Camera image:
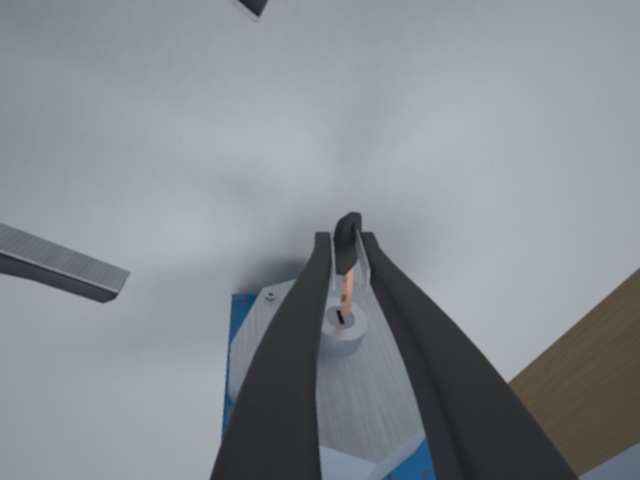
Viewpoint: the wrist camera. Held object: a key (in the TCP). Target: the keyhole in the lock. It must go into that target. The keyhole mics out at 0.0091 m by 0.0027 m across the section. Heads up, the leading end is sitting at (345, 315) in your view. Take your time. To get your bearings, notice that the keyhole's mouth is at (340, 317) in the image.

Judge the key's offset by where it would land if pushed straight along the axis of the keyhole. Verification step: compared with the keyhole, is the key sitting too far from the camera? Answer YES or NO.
NO

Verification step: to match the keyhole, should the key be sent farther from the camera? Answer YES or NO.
YES

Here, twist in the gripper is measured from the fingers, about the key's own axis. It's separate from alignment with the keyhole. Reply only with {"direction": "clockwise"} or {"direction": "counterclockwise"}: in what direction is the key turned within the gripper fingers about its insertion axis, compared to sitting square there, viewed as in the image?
{"direction": "clockwise"}

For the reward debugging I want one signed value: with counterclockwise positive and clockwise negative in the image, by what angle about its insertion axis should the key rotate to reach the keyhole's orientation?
38°

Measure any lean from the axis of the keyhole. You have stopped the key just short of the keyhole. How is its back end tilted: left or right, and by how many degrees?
Left, 13°

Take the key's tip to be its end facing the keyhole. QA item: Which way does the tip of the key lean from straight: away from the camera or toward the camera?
The tip leans 8° toward the camera.

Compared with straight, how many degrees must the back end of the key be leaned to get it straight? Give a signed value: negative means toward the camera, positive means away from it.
-8°

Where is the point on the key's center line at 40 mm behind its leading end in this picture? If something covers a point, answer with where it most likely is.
(348, 234)

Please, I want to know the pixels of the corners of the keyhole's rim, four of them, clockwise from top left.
(335, 310), (340, 310), (345, 324), (339, 324)

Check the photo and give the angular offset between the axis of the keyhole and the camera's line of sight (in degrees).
45 degrees

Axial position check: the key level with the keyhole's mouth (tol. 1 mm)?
No

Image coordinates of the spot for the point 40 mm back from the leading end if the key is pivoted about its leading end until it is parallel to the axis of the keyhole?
(368, 244)

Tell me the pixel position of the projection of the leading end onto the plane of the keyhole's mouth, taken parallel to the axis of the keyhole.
(342, 323)
